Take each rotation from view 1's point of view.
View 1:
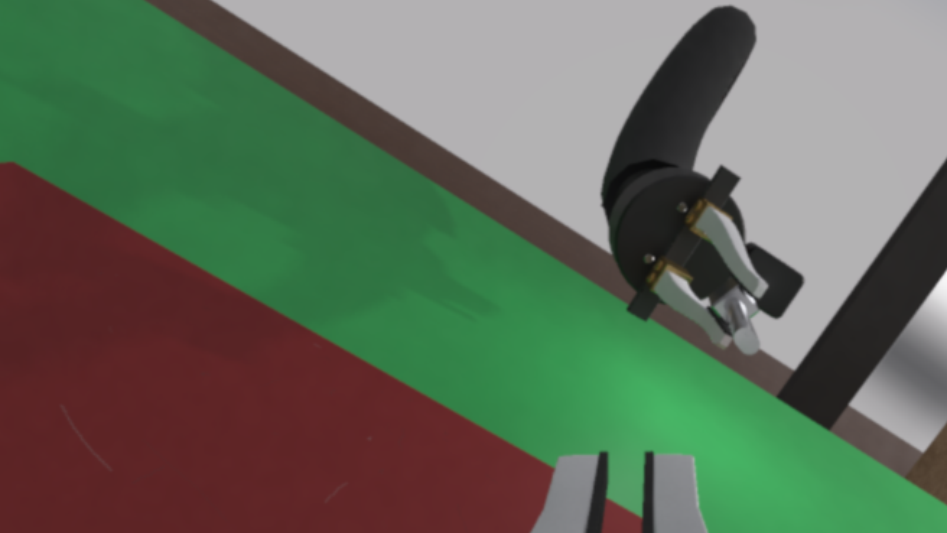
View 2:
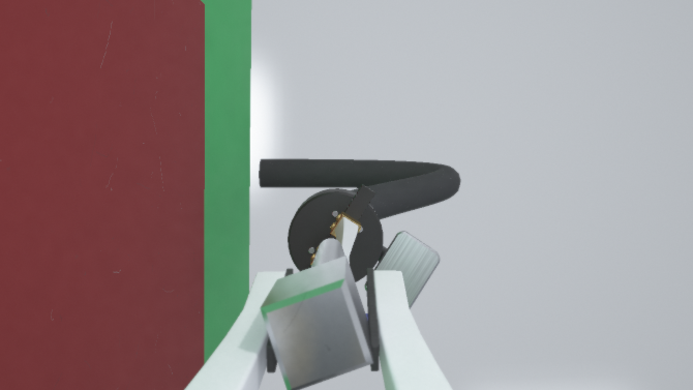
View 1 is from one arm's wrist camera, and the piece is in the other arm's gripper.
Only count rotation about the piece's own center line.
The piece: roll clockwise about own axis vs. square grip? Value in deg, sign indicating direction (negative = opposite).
19

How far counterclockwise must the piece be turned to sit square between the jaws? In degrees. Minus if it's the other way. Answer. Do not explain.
19

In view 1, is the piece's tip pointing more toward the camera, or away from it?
Toward
